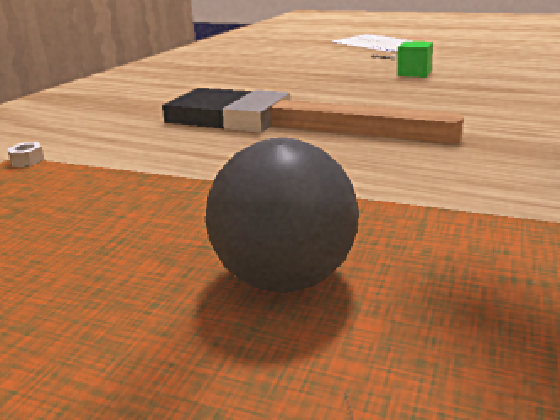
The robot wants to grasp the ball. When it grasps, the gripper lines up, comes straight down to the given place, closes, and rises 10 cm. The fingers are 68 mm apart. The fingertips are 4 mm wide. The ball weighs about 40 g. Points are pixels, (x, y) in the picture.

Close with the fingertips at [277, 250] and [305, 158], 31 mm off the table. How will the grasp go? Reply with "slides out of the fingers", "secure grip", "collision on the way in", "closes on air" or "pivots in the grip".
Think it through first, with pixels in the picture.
Way in: clear.
The fingers overlap it by 19 mm from their tips.
Width at the pads: 47 mm
Once gripped, the pads press on it about 15° from head-on.
Weight: about 40 g
Center of mass: [282, 214], 4 mm horizontally from the middle of where it's gripped
The pads can hold that.
Answer: secure grip
